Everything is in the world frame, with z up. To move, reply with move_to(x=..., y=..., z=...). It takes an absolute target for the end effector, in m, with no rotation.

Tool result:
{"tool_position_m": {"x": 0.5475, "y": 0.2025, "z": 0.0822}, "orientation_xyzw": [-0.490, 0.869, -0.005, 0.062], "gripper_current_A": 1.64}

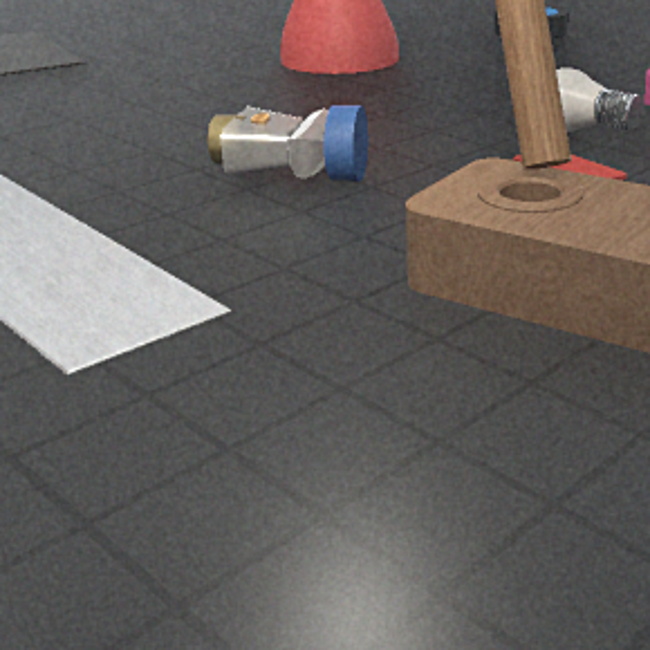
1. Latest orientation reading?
[-0.490, 0.869, -0.005, 0.062]
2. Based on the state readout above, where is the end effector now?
{"x": 0.5475, "y": 0.2025, "z": 0.0822}
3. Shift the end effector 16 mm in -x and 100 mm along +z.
move_to(x=0.5315, y=0.2025, z=0.1822)
